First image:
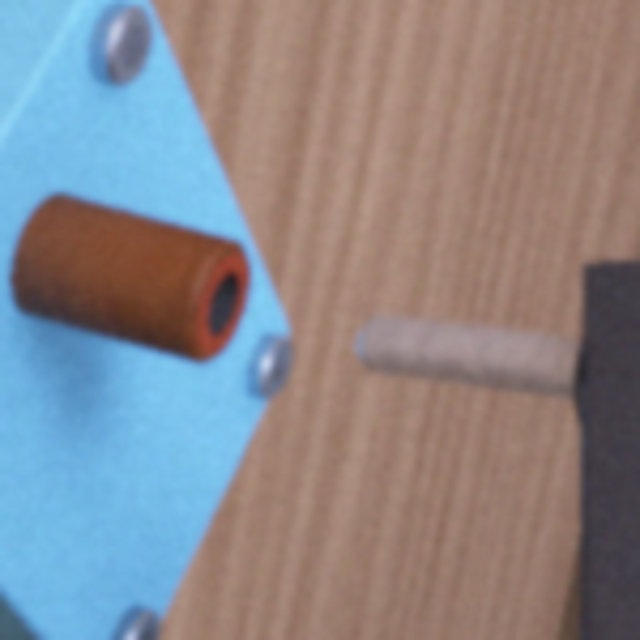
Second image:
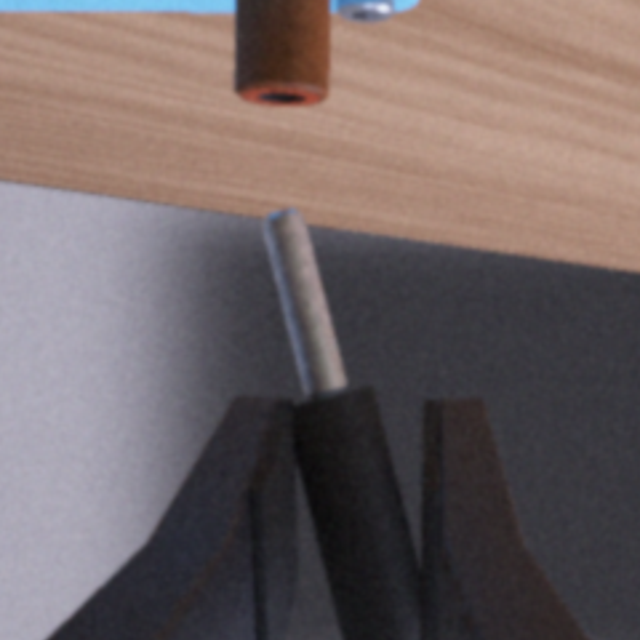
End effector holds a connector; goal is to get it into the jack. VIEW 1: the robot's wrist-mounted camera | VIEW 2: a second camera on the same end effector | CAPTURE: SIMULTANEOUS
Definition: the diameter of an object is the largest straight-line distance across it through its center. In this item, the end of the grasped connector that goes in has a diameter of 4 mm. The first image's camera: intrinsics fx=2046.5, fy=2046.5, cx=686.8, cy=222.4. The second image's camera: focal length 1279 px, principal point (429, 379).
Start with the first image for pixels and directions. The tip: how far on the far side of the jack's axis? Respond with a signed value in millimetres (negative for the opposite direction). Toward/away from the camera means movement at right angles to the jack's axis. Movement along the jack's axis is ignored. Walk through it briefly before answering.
The first image: tip at (368, 342), jack at (223, 303)
The second image: tip at (280, 212), jack at (281, 97)
Let g be the gap along the axis, d the offset away from the first image's camera, and s the offset downward in the first image
s ≈ -0.1 mm
In the first image it looks 10.0 mm out along the axis: 0.92 g + 0.4 d = 10.0
In the second image it looks 0.0 mm across the axis (right is positive): -0.84 d - 0.54 s = 0.0
Solving: g = 10.8 mm, d = 0.1 mm
Final answer: +0.1
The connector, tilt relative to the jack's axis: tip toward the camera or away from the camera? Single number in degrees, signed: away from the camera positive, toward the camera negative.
+13
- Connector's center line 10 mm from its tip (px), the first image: (496, 358)
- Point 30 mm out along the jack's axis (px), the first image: (633, 417)
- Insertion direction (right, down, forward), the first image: [-0.95, -0.24, 0.20]
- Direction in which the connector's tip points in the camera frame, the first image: [-0.91, -0.08, 0.41]
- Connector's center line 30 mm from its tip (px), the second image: (359, 519)
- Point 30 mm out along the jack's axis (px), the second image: (277, 414)
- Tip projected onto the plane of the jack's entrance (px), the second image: (282, 97)
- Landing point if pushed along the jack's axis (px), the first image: (223, 302)
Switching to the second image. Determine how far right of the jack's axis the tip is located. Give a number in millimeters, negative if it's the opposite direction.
0.0
